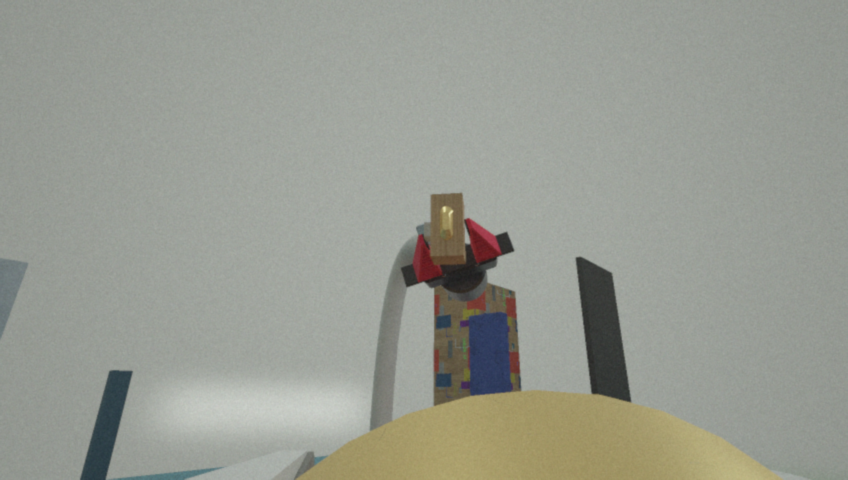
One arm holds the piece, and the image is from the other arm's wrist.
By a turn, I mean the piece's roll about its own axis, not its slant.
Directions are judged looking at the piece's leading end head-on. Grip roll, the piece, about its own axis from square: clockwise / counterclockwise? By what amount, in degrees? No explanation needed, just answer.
Clockwise, 17°
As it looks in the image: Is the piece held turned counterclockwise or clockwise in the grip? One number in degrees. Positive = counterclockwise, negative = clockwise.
-17
